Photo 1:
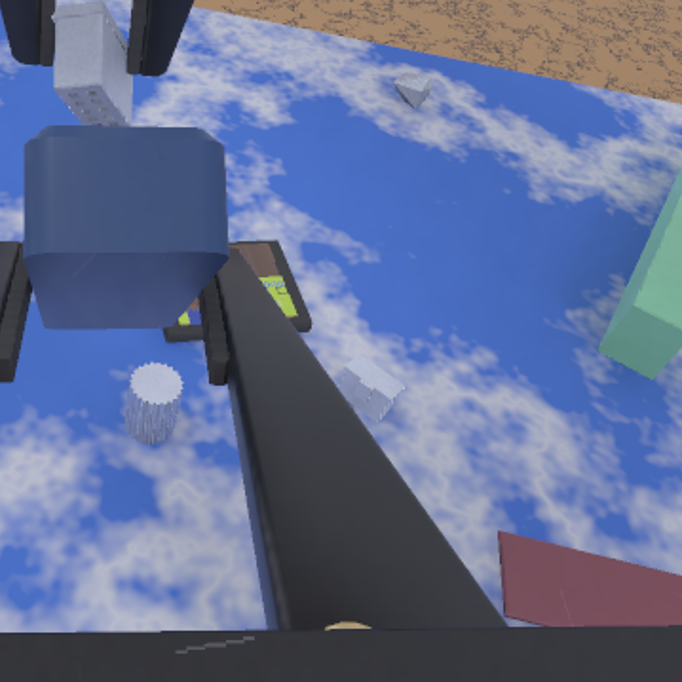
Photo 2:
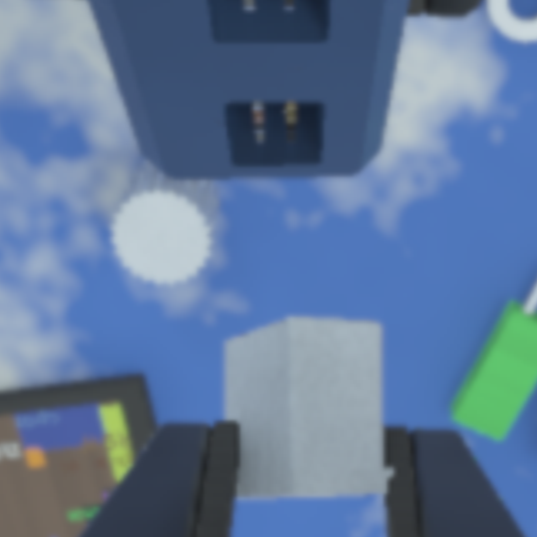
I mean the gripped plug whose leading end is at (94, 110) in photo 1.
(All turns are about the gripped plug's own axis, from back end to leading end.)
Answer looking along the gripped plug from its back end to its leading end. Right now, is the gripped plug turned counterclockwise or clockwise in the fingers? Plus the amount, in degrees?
clockwise, 21.6°
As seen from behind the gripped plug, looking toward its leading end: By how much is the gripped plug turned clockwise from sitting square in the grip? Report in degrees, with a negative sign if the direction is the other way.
21.6
